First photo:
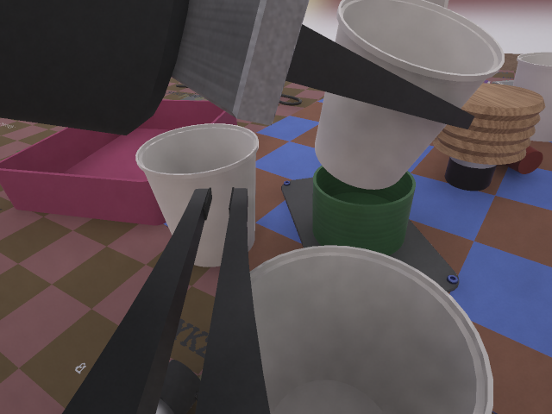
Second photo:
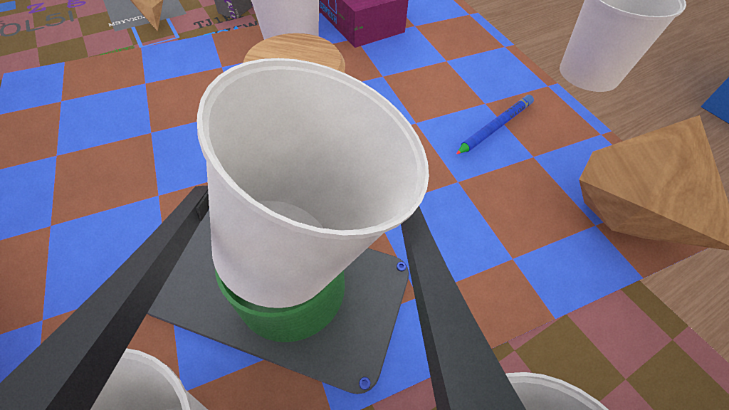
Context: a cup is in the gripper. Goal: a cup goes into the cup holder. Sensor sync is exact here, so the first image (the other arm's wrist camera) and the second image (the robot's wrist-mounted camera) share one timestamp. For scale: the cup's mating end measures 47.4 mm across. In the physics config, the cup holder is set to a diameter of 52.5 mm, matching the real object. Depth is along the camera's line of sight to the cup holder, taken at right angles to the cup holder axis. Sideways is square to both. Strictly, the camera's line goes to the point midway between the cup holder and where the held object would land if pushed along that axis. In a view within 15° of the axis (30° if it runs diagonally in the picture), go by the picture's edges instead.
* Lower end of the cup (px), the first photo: [359, 154]
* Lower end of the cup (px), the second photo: [276, 249]
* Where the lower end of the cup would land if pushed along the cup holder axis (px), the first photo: [356, 184]
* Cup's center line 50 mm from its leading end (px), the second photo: [311, 167]

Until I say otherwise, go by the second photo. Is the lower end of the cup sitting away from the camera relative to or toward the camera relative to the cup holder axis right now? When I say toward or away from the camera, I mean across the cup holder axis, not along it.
Toward

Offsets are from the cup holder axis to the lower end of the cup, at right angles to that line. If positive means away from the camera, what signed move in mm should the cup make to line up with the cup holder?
+7.6 mm
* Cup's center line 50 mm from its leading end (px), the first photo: [403, 63]
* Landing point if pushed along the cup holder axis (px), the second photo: [284, 269]

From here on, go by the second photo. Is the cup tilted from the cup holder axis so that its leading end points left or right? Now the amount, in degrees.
Left, 20 deg
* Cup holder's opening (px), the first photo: [362, 178]
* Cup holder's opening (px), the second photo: [279, 254]
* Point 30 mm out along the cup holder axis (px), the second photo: [266, 217]
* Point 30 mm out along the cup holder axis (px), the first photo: [368, 127]

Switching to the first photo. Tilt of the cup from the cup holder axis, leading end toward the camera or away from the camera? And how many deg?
Away, 14 deg

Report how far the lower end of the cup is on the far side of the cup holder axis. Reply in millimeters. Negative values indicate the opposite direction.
-6.9
